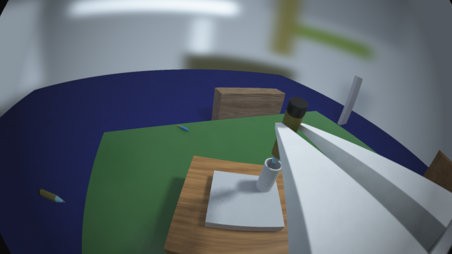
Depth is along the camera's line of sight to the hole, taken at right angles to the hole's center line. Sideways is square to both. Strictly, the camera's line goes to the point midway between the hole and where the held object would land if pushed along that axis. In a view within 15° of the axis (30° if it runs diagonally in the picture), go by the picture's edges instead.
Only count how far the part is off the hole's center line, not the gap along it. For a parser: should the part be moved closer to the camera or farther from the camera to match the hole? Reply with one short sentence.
It should be moved farther from the camera.

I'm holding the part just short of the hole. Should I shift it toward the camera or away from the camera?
I should shift it away from the camera.

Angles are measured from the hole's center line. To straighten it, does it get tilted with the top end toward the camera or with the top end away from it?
Top away

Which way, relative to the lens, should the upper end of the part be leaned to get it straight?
Away from the lens
